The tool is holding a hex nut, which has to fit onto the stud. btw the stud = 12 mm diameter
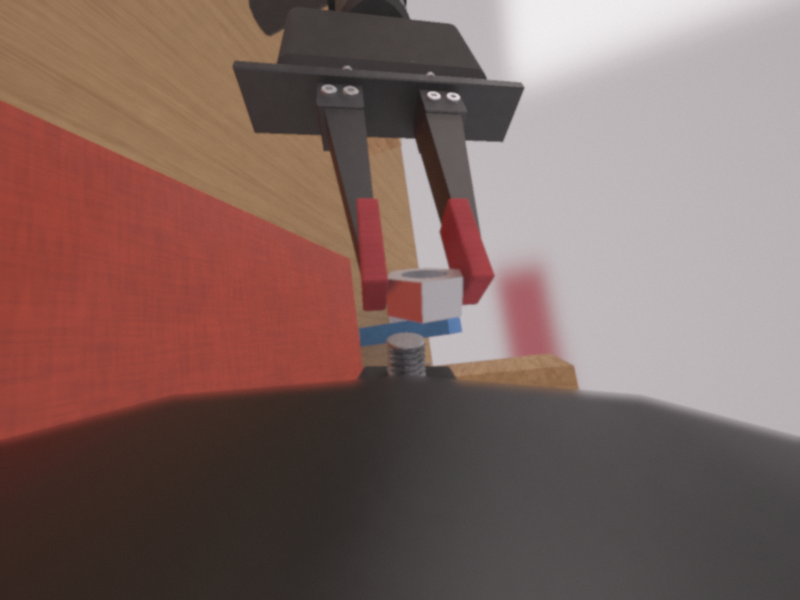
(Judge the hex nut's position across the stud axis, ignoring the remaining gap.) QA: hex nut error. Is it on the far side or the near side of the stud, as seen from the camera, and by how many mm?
Near side, 4 mm
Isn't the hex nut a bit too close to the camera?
Yes
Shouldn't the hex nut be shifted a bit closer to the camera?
No
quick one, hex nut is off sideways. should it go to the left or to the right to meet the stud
to the left
